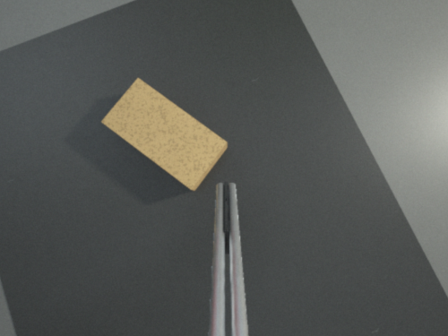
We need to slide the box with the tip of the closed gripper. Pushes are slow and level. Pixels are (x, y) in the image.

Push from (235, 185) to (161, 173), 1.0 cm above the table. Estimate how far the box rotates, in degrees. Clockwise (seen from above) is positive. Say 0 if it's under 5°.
28
